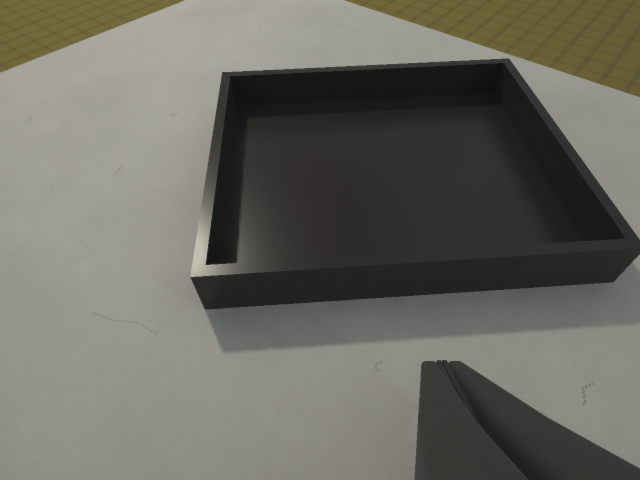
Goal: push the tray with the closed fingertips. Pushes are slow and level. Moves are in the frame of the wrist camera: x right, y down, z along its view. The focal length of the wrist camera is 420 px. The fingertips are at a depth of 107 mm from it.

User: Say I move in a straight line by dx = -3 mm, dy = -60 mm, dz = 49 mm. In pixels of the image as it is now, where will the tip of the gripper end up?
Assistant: (393, 182)

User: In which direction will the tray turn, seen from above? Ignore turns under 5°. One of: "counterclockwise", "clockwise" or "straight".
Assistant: straight
